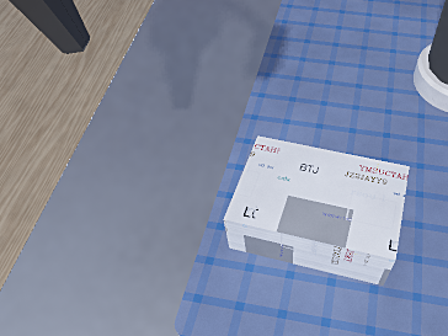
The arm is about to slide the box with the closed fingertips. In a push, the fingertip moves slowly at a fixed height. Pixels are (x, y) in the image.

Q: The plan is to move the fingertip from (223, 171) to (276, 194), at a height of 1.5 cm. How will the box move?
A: It slides along with almost no turn.

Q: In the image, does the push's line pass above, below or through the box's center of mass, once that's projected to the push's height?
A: Through it

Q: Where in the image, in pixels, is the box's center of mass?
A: (318, 207)

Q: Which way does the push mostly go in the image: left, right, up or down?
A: right
